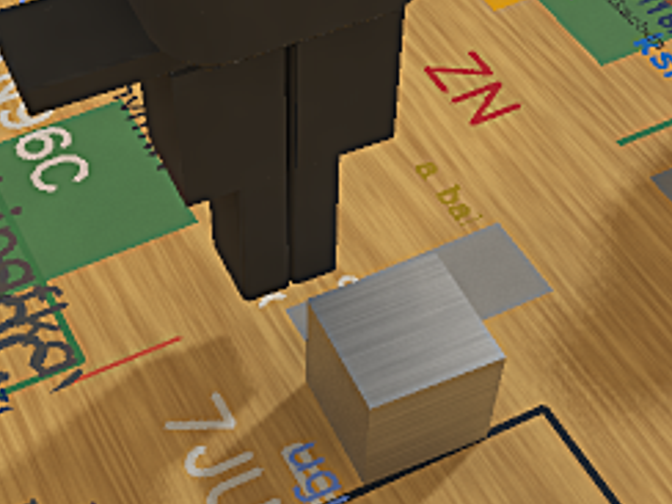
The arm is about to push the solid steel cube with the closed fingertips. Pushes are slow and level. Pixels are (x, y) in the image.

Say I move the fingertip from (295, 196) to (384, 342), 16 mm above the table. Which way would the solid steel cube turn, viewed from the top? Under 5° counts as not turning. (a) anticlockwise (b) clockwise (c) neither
c
